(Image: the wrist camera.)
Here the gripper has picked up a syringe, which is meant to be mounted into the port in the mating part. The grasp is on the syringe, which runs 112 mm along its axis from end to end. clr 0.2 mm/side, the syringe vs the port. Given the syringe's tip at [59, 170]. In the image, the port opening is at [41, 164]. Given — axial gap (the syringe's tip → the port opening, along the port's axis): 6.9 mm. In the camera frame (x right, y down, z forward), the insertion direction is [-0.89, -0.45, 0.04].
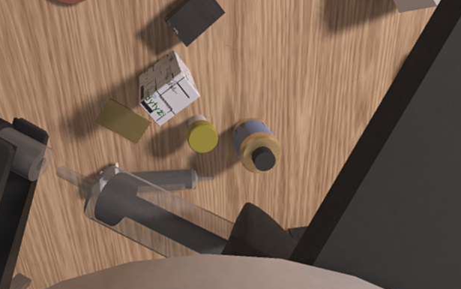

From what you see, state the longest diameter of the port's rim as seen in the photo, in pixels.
15

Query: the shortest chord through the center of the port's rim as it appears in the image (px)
6

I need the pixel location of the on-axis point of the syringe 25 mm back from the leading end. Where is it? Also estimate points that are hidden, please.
[114, 197]

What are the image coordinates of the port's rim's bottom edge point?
[37, 170]

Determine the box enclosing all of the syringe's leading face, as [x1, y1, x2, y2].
[55, 165, 63, 175]

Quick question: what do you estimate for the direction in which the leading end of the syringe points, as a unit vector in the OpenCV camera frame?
[-0.90, -0.40, 0.17]

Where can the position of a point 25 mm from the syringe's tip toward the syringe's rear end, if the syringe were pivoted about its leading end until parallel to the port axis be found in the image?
[116, 200]

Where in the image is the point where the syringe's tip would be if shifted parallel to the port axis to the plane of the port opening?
[44, 162]

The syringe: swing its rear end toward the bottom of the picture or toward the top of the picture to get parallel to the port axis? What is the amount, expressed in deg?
0.9 deg down

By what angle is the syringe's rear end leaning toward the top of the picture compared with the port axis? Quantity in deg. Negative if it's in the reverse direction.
0.9

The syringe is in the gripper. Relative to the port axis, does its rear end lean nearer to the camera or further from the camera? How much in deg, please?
8.2 deg nearer
